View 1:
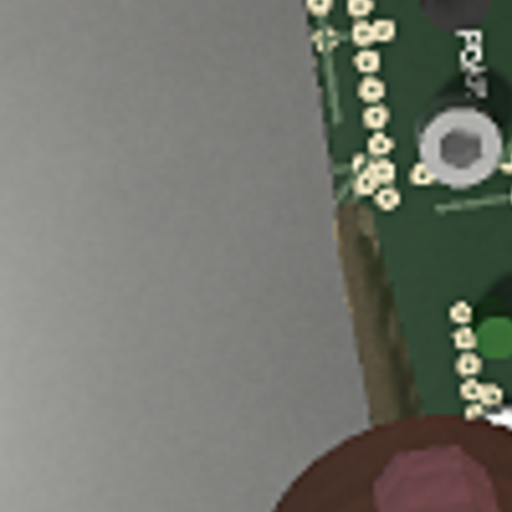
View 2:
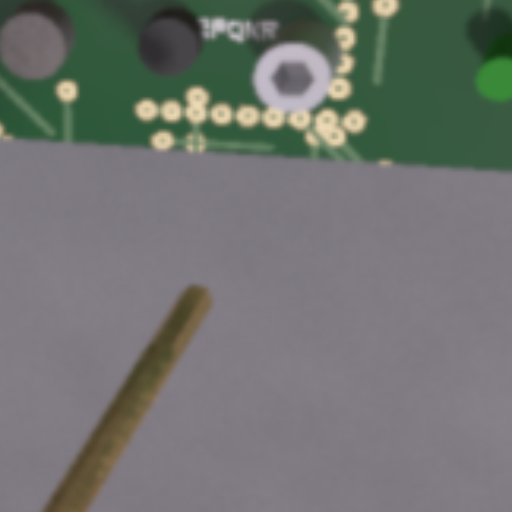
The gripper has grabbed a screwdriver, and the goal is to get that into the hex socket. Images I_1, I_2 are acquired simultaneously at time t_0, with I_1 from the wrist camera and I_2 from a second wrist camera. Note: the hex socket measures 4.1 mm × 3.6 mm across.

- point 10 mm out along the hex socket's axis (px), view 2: (265, 130)
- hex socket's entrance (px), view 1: (460, 148)
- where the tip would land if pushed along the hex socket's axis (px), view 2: (258, 176)

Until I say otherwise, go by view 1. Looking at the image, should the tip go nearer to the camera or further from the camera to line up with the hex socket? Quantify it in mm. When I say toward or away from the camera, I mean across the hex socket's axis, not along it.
4 mm further
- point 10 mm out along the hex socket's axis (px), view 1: (474, 183)
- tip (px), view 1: (352, 219)
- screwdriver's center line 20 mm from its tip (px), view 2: (118, 423)

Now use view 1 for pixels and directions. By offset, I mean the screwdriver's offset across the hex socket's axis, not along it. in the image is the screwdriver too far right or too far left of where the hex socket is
too far left
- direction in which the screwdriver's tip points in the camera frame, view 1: [-0.02, -0.25, 0.97]
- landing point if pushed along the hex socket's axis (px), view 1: (335, 138)
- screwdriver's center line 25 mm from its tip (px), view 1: (374, 316)

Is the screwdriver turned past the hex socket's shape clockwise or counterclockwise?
clockwise

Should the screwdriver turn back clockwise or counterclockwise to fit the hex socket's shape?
counterclockwise
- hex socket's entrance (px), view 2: (292, 78)
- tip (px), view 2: (197, 297)

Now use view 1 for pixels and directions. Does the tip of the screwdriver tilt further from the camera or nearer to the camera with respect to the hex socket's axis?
further

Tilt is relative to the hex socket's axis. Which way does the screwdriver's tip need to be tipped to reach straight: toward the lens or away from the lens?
Toward the lens, by 3°.
